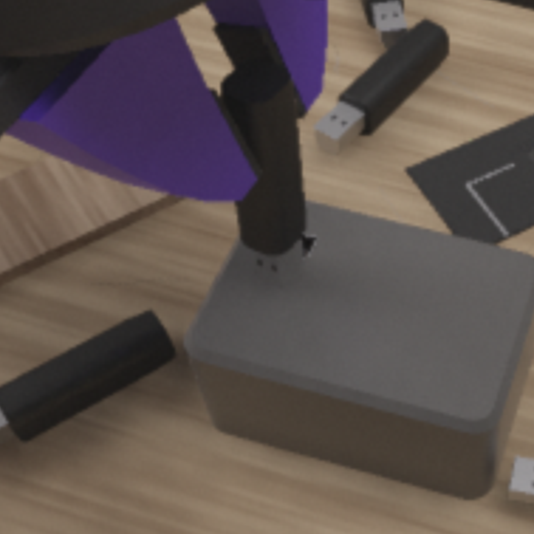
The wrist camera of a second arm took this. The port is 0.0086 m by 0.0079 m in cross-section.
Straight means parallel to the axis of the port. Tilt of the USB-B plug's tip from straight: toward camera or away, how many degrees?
Toward, 6°
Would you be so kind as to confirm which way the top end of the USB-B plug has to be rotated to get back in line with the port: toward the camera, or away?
Toward
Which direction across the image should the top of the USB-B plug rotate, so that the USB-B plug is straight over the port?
Left
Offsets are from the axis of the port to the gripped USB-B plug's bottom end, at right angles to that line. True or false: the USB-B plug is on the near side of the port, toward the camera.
True
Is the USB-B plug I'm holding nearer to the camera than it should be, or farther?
It's nearer than it should be.
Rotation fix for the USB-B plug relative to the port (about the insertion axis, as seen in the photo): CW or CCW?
CCW
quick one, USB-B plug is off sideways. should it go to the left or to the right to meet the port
to the right
